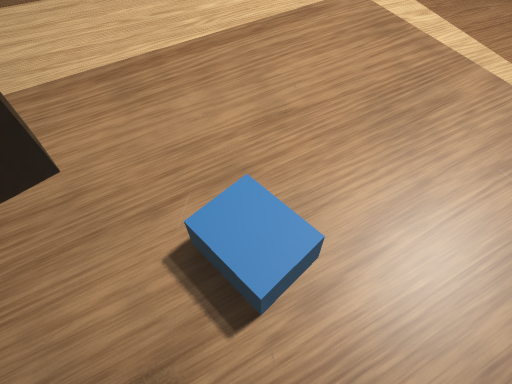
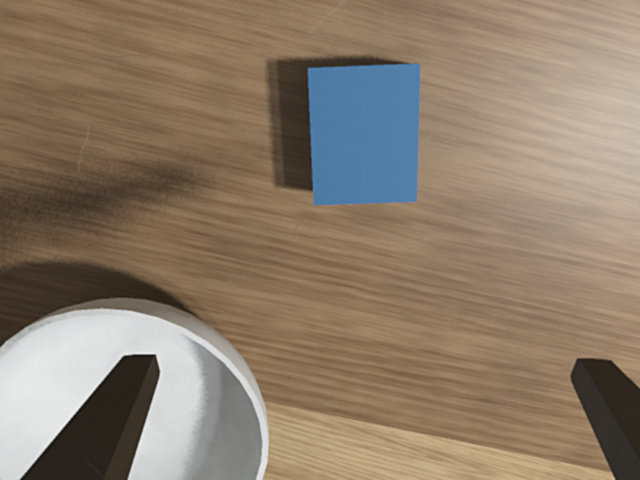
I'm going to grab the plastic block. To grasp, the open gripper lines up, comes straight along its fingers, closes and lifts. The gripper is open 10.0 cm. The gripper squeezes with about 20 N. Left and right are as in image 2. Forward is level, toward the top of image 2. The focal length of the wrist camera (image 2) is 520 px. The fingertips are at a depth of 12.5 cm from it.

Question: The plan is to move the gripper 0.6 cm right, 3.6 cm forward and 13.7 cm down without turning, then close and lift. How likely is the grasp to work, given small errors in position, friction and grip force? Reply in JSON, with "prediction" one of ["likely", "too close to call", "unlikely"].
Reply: {"prediction": "likely"}

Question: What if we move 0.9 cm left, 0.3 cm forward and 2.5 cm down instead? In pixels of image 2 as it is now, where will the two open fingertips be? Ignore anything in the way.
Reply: (154, 305) and (504, 308)

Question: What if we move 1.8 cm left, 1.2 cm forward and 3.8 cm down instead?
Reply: (133, 258) and (463, 260)

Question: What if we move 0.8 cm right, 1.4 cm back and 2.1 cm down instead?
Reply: (212, 363) and (559, 367)

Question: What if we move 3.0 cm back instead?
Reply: (170, 462) and (554, 467)

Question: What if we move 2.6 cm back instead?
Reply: (168, 449) and (557, 453)

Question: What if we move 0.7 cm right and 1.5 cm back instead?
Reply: (190, 414) and (590, 418)

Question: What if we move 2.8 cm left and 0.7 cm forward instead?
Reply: (36, 335) and (457, 339)
